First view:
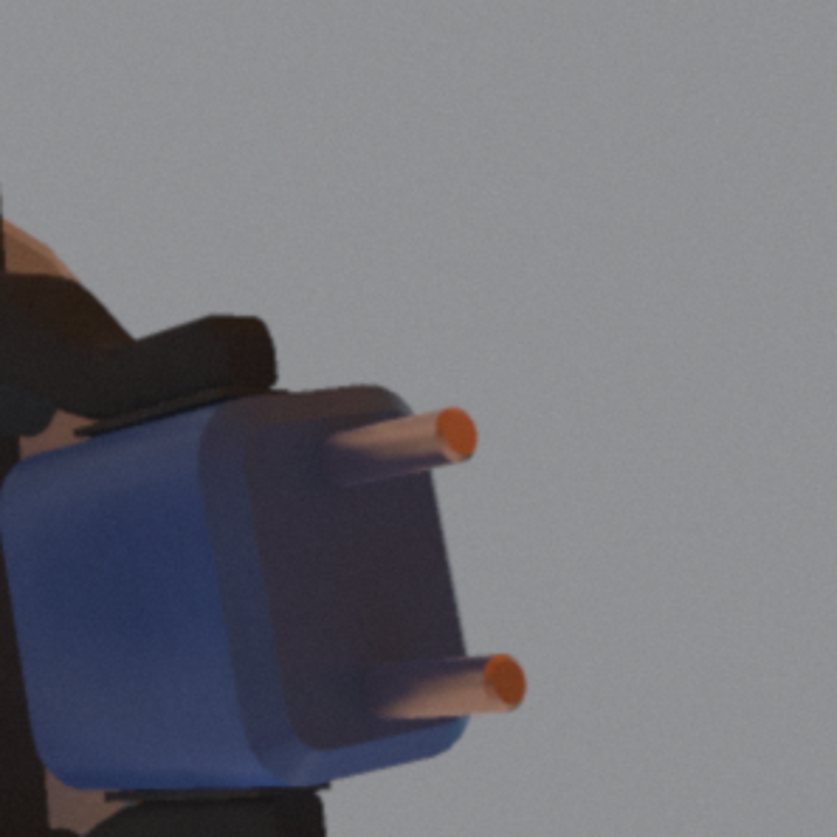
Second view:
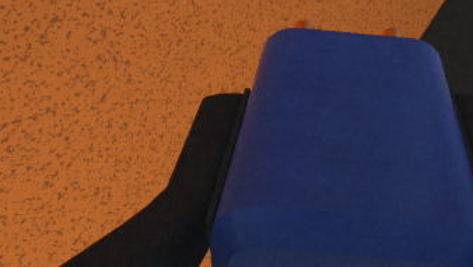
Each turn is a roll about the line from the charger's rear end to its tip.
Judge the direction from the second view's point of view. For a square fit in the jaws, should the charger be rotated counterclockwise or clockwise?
Counterclockwise
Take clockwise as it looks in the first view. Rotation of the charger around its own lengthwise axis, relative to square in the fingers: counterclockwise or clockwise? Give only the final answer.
Counterclockwise
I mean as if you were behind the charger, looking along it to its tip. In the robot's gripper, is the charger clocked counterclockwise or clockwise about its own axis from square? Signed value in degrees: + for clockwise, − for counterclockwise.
6
